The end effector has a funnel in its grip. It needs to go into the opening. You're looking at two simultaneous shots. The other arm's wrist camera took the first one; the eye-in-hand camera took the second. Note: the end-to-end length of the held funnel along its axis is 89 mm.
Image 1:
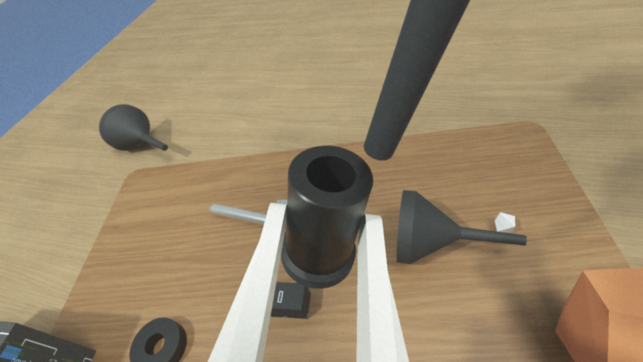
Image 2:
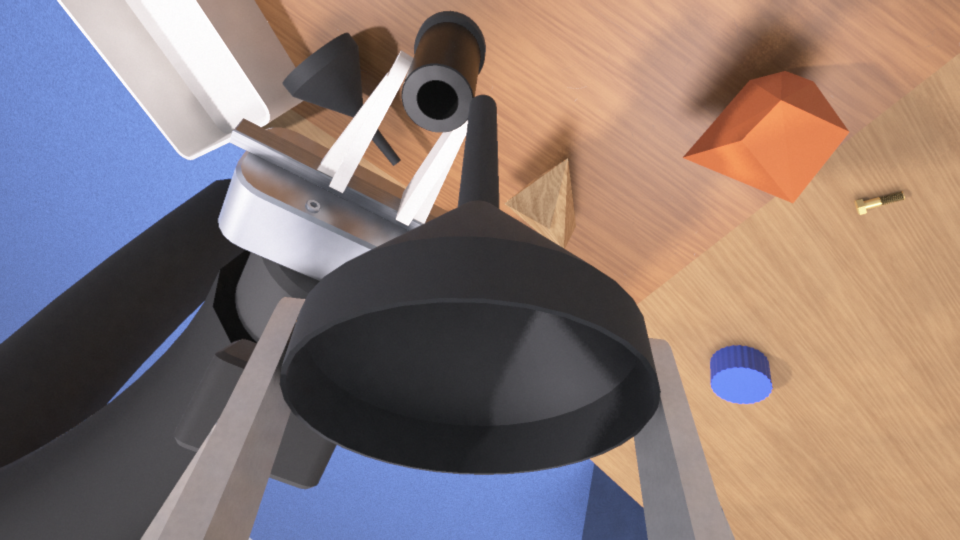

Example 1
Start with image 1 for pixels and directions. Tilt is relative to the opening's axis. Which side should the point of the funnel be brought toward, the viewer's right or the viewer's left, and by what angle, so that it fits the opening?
The viewer's right, 4°
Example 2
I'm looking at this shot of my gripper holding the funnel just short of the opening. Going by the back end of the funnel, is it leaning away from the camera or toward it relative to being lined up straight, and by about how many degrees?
Toward the camera, 2°
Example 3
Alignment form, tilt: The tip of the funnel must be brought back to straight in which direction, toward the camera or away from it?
The tip must be brought back 2° toward the camera.
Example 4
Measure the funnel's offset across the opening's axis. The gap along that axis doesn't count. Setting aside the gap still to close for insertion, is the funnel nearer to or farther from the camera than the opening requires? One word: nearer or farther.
farther
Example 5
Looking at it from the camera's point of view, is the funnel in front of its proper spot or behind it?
behind
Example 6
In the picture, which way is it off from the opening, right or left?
right
